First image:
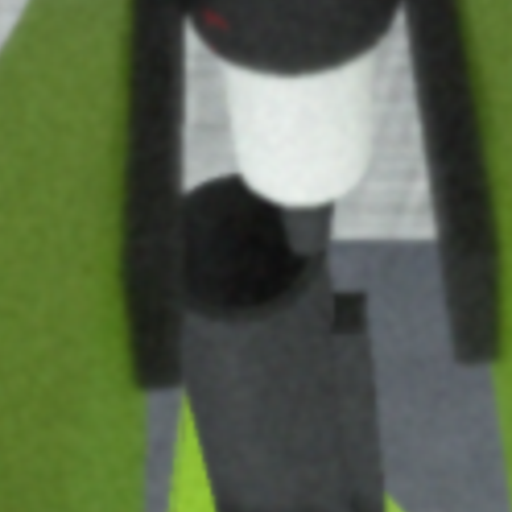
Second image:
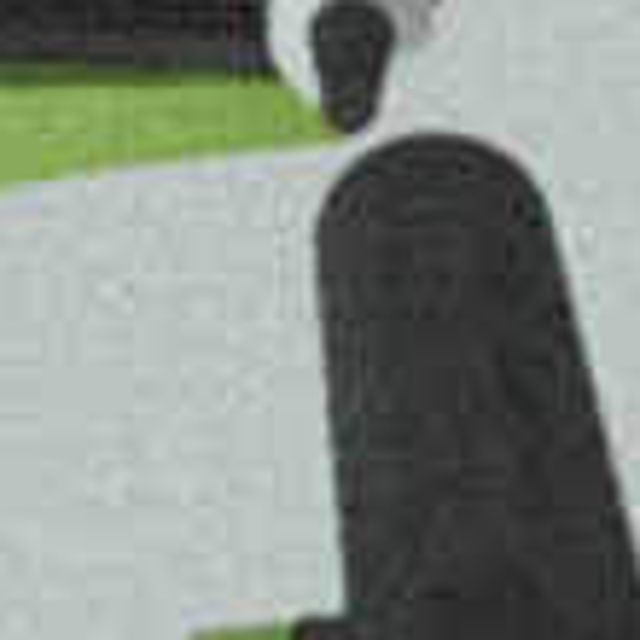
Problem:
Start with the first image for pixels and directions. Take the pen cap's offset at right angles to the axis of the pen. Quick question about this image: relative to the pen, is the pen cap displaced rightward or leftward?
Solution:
It's displaced leftward.
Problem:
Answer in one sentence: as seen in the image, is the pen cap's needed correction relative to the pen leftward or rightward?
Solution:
Its needed correction is rightward.
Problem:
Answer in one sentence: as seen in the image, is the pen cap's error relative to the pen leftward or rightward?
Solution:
Its error is leftward.
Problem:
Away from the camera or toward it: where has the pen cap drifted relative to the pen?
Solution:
Away from it
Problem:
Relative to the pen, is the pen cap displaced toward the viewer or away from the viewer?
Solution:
Away from the viewer
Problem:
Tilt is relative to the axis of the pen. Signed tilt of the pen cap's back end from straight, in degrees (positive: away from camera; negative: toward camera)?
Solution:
+3°
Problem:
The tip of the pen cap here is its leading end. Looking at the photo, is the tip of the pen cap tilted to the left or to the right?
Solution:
To the left.
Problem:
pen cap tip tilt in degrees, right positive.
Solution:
-2
